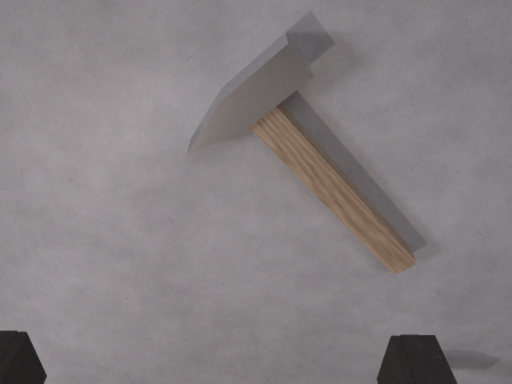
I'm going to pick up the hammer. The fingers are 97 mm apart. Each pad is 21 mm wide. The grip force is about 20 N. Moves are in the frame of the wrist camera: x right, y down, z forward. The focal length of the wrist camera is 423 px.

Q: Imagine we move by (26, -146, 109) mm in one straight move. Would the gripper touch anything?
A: No
